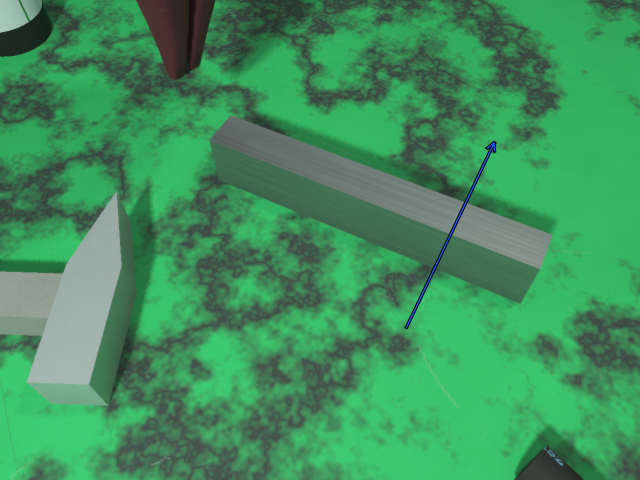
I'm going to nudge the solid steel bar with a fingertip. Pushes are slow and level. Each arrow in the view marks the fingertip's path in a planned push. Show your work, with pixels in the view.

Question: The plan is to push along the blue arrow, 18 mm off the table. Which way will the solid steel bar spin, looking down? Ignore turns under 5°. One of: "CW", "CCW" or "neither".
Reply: Center of mass: [368, 204]
Path: [406, 327] to [494, 142]
Looking along the push, its line passes 36 mm right of the center of mass.
Pushing on the right turns it counterclockwise.
Answer: CCW
